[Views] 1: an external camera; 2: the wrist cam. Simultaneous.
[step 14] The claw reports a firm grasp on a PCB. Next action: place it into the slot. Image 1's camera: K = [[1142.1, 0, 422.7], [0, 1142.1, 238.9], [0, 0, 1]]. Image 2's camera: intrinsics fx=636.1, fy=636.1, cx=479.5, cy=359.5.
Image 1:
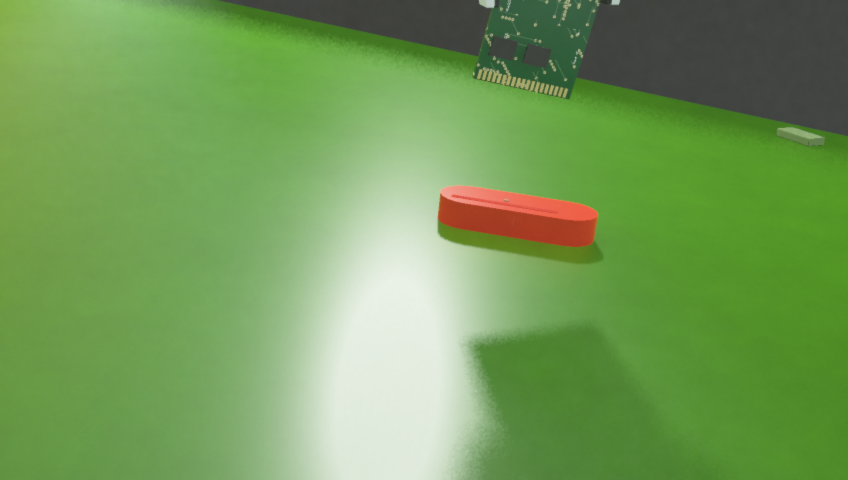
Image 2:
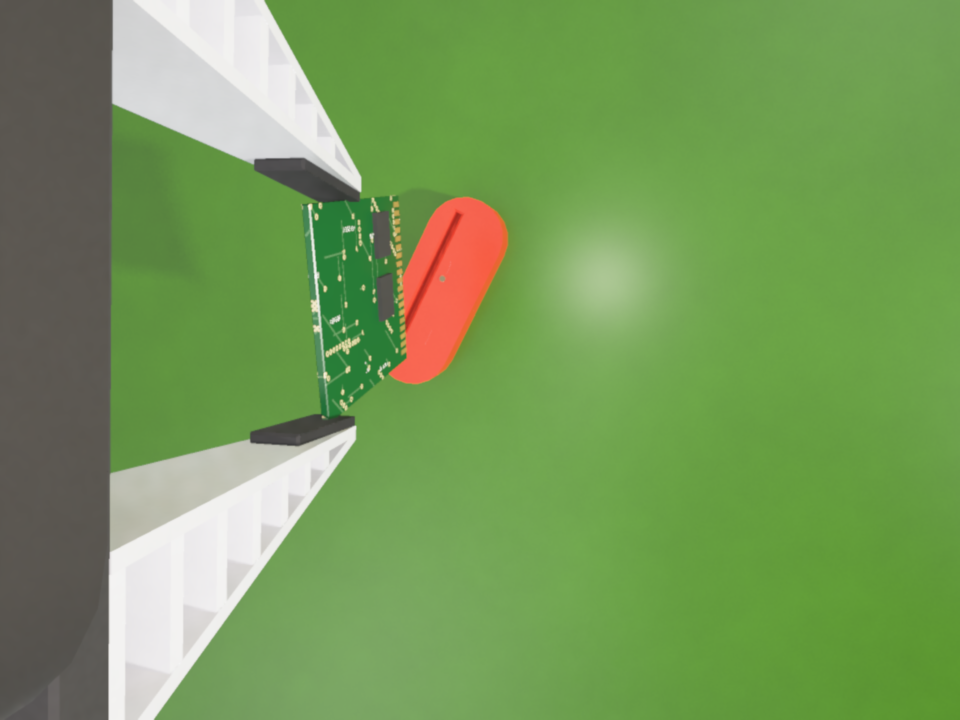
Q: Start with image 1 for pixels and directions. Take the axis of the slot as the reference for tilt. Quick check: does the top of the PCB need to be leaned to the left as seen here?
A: Yes.
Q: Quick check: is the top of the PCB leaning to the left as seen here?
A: No.
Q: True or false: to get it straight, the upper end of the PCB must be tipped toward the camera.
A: True
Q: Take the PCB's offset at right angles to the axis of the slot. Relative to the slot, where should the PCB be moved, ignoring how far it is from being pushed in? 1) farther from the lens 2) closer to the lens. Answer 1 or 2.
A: 2
